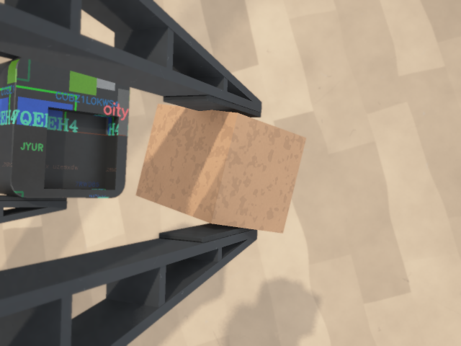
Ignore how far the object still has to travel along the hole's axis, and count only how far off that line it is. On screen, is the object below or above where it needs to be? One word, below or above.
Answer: below

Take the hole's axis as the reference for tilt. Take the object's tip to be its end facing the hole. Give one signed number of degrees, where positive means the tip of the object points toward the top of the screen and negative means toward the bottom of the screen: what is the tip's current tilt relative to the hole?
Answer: 8

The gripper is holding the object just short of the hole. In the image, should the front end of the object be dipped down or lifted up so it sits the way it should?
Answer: down

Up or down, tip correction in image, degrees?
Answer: Down 8°

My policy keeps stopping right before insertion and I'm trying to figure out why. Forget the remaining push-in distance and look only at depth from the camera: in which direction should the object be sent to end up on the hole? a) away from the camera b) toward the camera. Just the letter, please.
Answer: b

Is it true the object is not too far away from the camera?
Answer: No

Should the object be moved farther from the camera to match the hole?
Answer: No

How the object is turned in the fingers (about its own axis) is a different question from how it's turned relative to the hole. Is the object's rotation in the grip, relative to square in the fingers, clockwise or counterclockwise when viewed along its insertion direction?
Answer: Clockwise

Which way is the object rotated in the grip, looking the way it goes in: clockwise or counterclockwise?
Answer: clockwise

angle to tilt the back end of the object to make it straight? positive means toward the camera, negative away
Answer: -3°

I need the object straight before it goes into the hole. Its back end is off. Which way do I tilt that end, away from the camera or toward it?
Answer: Away from the camera.

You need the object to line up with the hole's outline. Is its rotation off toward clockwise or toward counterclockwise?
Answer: It's off toward clockwise.

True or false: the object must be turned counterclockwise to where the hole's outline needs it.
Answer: True
